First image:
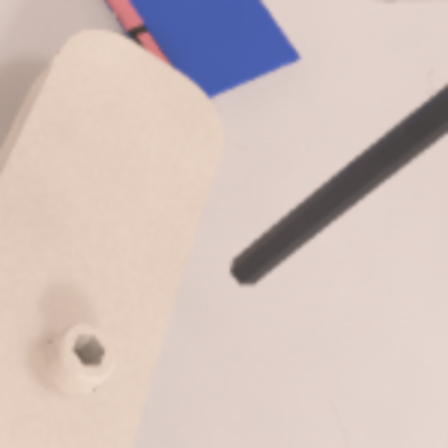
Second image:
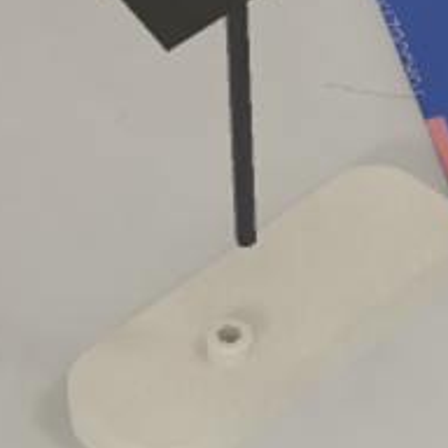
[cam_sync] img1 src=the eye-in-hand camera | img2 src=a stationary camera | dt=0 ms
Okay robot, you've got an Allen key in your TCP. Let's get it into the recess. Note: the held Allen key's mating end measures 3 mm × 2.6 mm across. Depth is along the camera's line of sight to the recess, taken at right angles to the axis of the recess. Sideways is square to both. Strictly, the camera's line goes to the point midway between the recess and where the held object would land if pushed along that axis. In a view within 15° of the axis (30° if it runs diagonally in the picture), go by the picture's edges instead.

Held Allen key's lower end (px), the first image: (241, 273)
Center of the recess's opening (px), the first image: (89, 350)
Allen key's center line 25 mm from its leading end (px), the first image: (420, 129)
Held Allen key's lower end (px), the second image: (245, 241)
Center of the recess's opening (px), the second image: (229, 334)
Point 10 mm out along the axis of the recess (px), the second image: (226, 285)
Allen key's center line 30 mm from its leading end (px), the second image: (239, 76)
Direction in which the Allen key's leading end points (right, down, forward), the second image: [-0.03, 0.70, 0.71]
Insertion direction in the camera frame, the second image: [-0.02, 0.70, 0.71]
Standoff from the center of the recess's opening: 21.8 mm
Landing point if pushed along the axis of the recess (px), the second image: (250, 350)
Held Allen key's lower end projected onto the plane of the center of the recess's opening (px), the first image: (126, 371)
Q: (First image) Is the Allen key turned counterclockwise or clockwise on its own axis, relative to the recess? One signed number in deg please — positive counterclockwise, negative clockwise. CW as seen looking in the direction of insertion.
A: +2.8
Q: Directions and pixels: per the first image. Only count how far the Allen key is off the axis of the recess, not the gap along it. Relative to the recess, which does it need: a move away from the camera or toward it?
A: toward
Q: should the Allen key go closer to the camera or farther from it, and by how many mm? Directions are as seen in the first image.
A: closer to the camera, 1.8 mm
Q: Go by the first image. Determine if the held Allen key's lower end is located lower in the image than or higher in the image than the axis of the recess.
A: Lower
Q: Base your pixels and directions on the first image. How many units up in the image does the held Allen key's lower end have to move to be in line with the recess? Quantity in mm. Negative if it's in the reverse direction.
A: +4.1
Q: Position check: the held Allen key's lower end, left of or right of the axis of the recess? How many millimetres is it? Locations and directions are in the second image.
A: Right, 2.9 mm
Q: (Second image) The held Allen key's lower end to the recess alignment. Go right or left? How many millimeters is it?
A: Left, 2.9 mm
